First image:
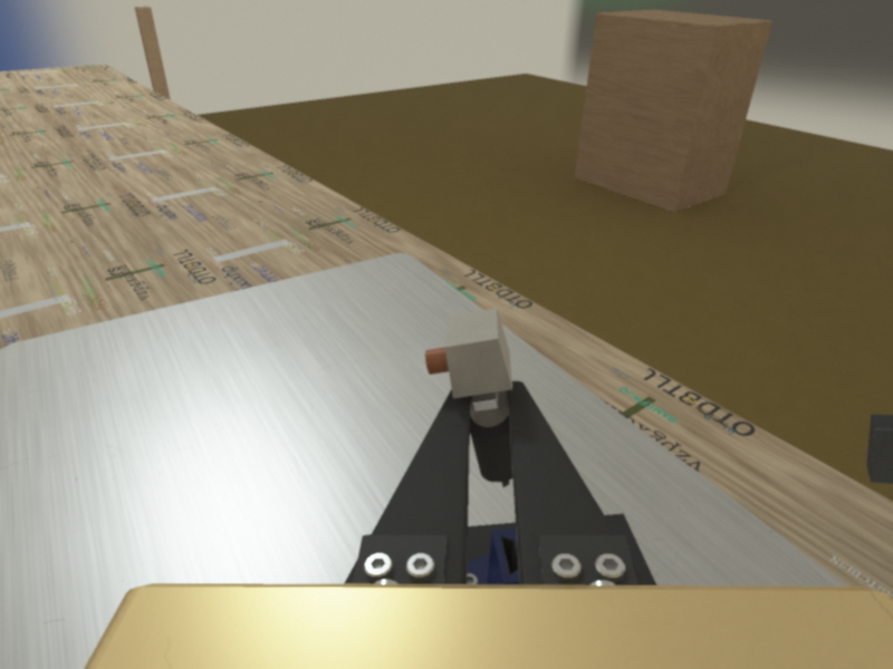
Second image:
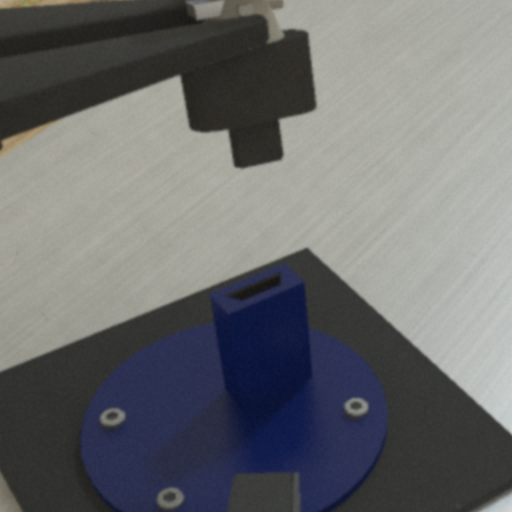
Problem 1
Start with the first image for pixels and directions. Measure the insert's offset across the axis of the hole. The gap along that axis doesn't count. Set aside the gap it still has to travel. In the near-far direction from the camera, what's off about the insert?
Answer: It's too far from the camera.

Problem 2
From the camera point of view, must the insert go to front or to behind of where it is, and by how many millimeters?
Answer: To front, 4.7 mm

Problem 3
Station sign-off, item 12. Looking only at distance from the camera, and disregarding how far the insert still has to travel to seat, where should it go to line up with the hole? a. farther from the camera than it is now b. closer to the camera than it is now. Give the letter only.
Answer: b

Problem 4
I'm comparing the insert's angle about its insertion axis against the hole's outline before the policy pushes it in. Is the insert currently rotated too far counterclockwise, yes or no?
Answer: No.

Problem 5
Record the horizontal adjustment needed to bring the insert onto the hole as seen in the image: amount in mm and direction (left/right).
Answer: 4.2 mm right

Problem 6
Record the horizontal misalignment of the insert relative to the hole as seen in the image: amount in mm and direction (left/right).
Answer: 4.2 mm left

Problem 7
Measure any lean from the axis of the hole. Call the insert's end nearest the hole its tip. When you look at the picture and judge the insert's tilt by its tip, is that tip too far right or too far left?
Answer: The tip is too far right.

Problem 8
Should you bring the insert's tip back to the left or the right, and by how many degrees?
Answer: The left, 14°
